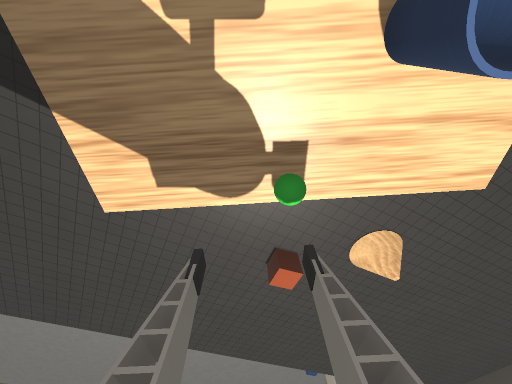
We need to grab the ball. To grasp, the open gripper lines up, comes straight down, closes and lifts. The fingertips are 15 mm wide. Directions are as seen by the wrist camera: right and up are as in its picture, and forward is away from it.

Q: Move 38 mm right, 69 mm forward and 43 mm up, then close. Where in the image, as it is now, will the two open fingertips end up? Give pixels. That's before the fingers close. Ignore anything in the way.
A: [256, 196] and [322, 194]

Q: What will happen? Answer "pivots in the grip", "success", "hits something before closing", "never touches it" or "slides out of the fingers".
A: success

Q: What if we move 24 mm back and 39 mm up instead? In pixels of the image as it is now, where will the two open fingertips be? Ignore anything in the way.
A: [194, 205] and [312, 201]

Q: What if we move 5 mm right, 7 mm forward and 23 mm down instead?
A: [213, 284] and [307, 281]

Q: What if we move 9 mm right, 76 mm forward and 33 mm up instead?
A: [230, 204] and [294, 202]

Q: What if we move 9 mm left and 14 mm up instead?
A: [192, 238] and [290, 234]

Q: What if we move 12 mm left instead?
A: [187, 257] and [285, 253]

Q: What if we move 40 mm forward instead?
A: [216, 242] and [292, 240]

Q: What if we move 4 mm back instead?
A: [203, 259] and [304, 255]

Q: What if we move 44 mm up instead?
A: [204, 195] and [302, 192]
